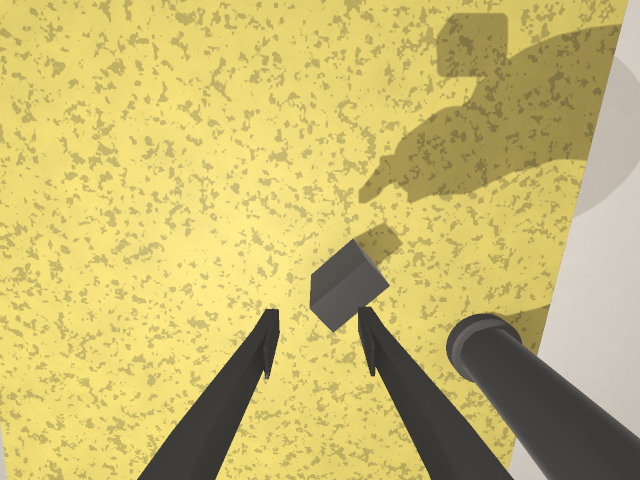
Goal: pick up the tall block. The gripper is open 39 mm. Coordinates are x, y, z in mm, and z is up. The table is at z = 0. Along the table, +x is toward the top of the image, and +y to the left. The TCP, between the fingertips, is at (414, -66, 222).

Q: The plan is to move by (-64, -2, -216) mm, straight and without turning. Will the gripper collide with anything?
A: Yes

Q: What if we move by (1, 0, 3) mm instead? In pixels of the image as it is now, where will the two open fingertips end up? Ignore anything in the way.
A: (279, 322) and (359, 320)

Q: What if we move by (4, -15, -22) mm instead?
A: (310, 297) and (378, 295)

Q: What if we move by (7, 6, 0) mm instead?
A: (267, 307) and (347, 305)

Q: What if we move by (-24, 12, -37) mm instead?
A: (268, 330) and (330, 328)
